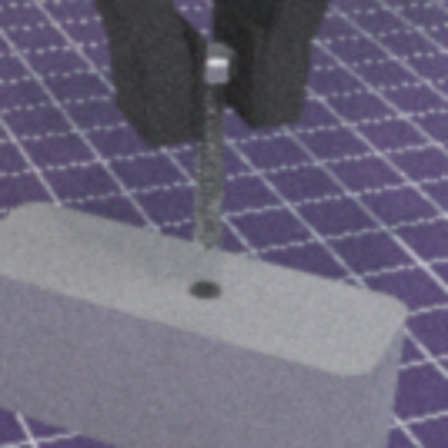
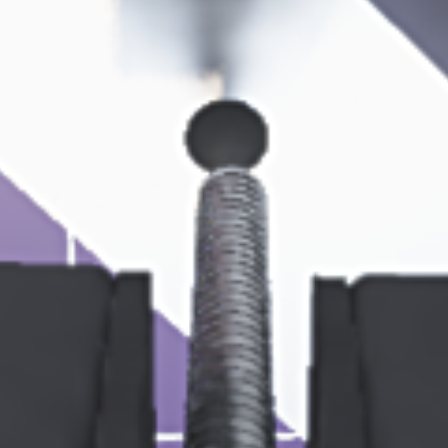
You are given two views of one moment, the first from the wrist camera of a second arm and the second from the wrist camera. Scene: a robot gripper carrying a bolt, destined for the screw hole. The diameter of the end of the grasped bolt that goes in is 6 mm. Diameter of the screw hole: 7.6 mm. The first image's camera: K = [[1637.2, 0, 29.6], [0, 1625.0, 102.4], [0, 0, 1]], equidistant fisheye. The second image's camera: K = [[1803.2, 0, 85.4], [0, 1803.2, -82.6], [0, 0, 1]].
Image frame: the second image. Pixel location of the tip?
[232, 197]

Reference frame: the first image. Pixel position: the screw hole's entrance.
[205, 290]

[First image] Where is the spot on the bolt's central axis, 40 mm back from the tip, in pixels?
[211, 72]

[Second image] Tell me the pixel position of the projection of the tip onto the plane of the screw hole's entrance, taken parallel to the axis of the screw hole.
[226, 133]

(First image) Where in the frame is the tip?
[207, 243]

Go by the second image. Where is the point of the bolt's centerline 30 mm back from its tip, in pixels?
[230, 423]

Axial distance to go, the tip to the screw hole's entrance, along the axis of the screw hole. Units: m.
0.011 m

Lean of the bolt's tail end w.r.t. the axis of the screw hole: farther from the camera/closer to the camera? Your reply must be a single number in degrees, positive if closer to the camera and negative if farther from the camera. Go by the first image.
+1

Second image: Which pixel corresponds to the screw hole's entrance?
[226, 138]

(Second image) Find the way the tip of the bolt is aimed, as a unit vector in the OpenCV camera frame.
[0.08, -0.33, 0.94]

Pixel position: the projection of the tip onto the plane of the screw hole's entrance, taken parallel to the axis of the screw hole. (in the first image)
[204, 289]

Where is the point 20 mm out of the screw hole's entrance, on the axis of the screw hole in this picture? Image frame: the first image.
[211, 208]

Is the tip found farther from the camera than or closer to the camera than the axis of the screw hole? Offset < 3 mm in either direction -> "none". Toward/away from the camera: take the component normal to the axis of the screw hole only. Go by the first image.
none
